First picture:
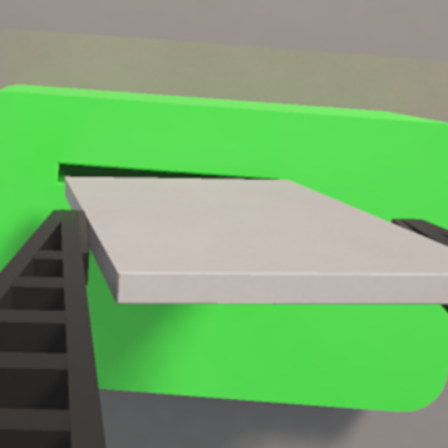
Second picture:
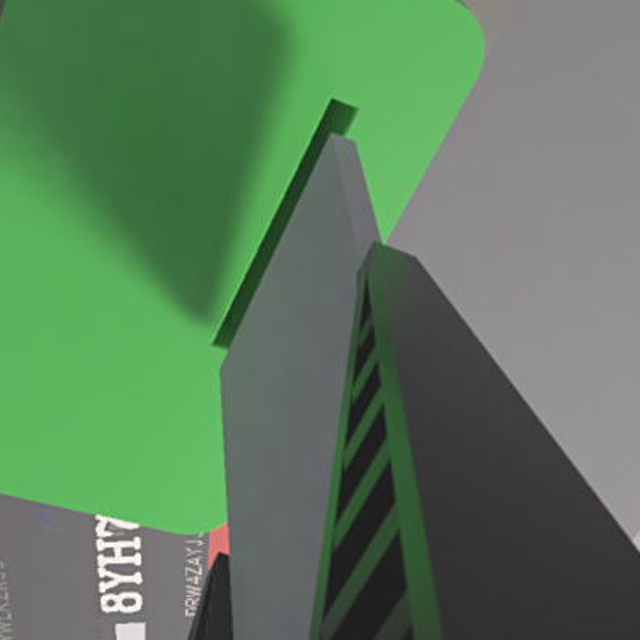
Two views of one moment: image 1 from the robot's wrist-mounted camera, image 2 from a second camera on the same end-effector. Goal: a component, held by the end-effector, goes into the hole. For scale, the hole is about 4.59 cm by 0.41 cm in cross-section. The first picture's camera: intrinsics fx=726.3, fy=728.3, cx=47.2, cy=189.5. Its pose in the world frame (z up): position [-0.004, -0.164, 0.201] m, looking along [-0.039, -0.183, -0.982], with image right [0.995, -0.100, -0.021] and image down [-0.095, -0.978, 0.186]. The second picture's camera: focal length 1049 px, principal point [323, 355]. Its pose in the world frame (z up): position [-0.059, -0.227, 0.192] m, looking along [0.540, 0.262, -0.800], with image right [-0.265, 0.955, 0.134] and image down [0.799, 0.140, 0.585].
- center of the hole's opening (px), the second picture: [279, 234]
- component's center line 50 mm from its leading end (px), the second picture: [316, 520]
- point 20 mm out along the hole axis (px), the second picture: [294, 304]
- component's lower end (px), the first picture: [177, 187]
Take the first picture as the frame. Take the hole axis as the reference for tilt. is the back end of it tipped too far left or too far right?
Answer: right
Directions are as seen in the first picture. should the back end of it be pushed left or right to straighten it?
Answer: left
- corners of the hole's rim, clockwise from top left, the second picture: [331, 98], [356, 108], [235, 351], [212, 344]
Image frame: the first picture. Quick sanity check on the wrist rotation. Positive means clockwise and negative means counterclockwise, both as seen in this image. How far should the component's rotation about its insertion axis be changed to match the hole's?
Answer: 3°
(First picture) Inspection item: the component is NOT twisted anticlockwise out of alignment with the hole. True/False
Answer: False
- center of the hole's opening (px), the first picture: [166, 181]
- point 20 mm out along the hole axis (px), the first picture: [182, 200]
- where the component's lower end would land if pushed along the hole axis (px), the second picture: [277, 240]
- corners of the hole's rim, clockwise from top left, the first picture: [58, 163], [277, 179], [274, 199], [57, 182]
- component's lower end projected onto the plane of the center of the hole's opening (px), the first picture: [172, 181]
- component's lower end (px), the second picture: [281, 263]
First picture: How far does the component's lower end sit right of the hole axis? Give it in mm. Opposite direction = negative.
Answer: +1
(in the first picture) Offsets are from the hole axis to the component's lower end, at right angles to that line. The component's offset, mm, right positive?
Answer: 1 mm
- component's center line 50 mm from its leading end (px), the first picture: [267, 252]
